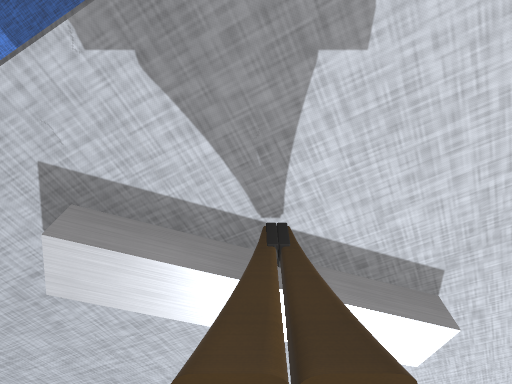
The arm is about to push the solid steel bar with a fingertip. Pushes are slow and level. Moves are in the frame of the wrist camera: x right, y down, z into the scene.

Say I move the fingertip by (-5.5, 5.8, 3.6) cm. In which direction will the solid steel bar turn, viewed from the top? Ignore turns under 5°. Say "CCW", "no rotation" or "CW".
CCW

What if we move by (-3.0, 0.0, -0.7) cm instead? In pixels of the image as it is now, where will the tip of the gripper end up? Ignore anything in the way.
(215, 235)
